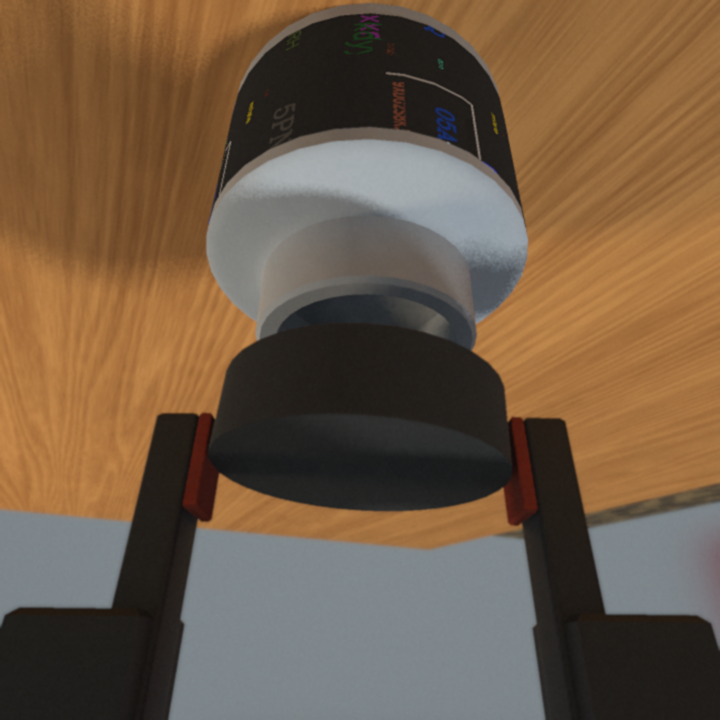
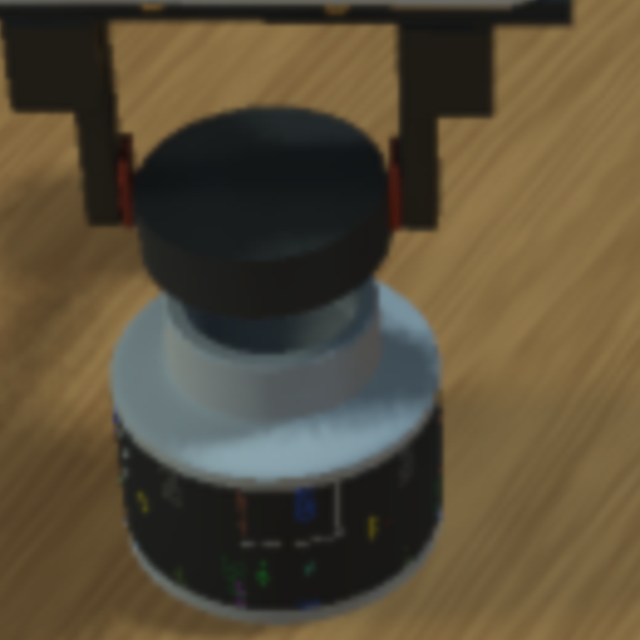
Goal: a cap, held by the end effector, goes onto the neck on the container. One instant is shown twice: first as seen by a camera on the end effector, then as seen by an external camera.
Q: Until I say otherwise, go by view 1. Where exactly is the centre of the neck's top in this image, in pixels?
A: (365, 347)
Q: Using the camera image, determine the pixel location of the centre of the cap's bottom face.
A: (364, 399)
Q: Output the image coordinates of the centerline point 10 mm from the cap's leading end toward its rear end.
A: (360, 450)
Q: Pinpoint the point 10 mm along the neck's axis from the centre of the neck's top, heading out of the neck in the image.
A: (365, 392)
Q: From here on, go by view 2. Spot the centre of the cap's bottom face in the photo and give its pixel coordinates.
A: (267, 239)
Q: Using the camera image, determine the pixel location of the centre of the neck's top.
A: (271, 295)
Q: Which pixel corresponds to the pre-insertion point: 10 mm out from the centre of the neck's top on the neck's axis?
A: (268, 256)
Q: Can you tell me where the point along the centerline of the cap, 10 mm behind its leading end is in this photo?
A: (262, 199)
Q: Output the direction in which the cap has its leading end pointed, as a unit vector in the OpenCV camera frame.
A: [0.04, 0.68, 0.73]
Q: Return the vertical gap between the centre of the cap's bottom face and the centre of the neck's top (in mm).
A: 12.4
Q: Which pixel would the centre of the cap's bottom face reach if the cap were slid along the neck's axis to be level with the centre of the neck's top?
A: (270, 288)
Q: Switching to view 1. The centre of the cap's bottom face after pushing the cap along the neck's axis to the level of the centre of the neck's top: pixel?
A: (364, 341)
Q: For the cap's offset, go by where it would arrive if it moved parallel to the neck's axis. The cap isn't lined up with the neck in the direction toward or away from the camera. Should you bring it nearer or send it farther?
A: Farther
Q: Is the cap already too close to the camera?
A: Yes
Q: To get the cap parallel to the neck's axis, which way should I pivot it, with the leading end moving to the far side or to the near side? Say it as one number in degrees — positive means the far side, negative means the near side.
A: -1.3
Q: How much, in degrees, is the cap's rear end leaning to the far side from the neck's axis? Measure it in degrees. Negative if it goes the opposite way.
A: -1.3
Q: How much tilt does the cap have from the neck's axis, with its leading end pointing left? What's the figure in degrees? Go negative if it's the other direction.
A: -2.7
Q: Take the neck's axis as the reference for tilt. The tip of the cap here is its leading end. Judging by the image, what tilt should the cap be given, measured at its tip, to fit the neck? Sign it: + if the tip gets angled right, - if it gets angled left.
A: -2.7°
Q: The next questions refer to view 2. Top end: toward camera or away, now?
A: away
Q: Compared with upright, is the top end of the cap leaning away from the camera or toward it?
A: away
